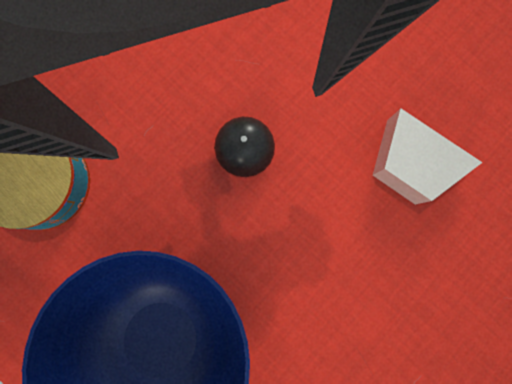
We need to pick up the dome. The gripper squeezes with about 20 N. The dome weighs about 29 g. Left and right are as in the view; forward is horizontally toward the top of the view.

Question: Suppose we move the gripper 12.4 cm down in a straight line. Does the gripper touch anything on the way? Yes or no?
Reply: No
